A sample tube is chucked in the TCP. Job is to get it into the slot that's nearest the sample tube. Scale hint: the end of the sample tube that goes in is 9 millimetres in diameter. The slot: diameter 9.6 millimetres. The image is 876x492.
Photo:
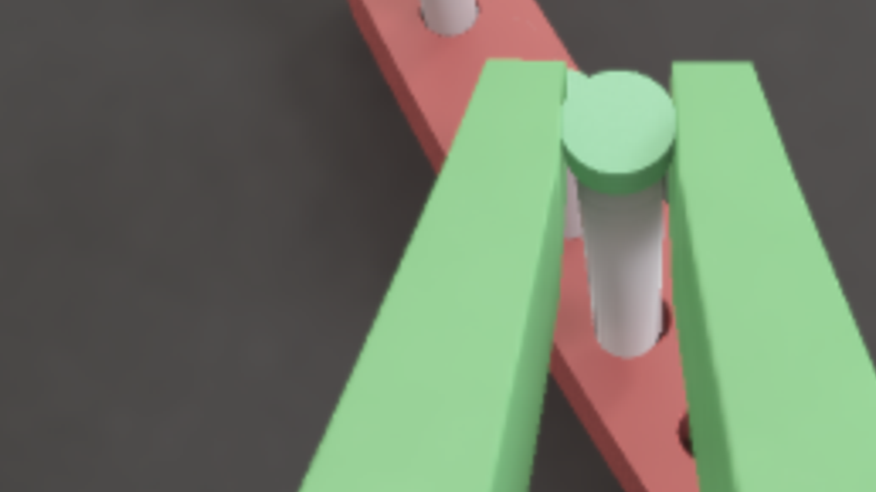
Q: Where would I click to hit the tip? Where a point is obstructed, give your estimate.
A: [627, 329]

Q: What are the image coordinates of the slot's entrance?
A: [637, 318]

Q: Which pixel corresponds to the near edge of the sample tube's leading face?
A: [625, 356]

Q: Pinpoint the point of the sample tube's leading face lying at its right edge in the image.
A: [656, 330]

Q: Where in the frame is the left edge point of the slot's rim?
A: [604, 316]

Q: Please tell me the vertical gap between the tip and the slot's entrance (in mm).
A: 9.2 mm

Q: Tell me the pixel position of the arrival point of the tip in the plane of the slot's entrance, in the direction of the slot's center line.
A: [626, 345]

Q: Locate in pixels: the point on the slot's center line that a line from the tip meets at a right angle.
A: [638, 300]

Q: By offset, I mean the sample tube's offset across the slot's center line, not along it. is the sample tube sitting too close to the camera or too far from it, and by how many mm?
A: too close to the camera, 4.4 mm

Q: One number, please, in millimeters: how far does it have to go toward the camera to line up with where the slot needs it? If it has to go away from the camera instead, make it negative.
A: -4.4 mm

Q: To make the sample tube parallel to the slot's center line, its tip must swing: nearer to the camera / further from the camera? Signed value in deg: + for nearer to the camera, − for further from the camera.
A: -1
